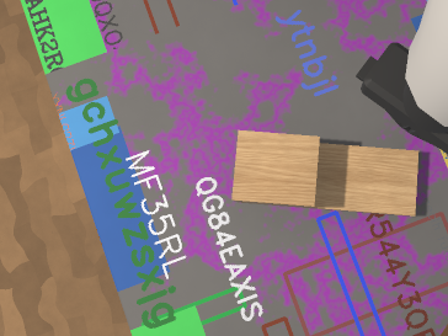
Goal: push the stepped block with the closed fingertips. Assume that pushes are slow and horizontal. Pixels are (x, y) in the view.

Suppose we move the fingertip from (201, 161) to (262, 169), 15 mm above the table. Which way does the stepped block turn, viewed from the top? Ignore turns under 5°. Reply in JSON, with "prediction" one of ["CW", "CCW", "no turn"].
{"prediction": "no turn"}
